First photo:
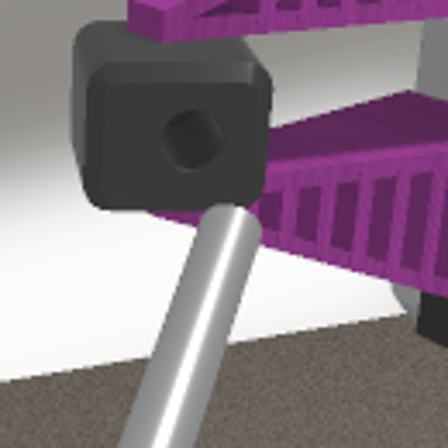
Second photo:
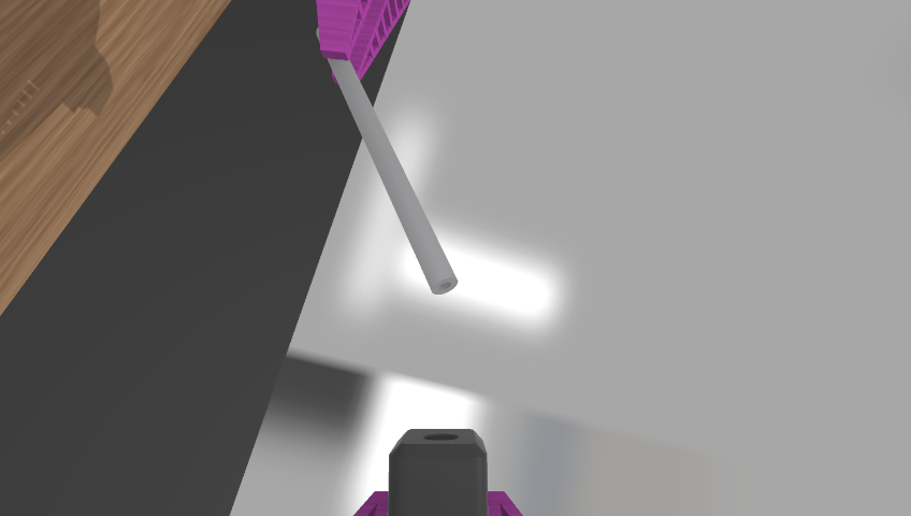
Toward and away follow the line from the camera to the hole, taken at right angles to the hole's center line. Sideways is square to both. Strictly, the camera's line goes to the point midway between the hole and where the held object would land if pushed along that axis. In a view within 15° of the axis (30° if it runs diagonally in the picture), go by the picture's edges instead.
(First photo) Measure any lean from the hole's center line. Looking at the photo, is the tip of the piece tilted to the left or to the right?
To the right.
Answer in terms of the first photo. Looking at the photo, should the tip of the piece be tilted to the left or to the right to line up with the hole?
To the left.
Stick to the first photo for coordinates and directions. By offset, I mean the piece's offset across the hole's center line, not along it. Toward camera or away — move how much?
1 mm away from the camera.
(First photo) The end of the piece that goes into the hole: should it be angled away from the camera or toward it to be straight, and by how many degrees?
Away from the camera, 11.6°
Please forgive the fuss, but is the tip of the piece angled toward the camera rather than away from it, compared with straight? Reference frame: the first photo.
Yes
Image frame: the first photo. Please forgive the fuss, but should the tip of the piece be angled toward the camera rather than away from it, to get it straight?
No
